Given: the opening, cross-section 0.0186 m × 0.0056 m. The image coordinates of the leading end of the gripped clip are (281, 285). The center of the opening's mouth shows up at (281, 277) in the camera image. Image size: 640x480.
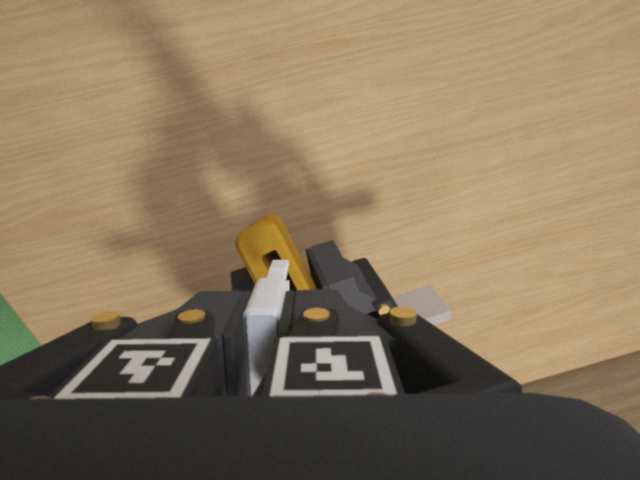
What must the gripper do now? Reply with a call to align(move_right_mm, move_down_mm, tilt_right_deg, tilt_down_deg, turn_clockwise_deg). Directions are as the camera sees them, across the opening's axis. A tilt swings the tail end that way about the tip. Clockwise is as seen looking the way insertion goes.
align(-0.3, -0.2, 3, -7, -26)
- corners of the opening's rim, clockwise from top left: (260, 256), (275, 248), (302, 298), (287, 306)
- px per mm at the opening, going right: 3.1
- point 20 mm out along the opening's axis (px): (279, 293)
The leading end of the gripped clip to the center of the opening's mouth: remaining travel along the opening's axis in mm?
Unclear from nearly end-on: roughly 0 to 13 mm. A look from the side would settle it.
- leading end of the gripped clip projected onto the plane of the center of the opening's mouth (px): (282, 278)
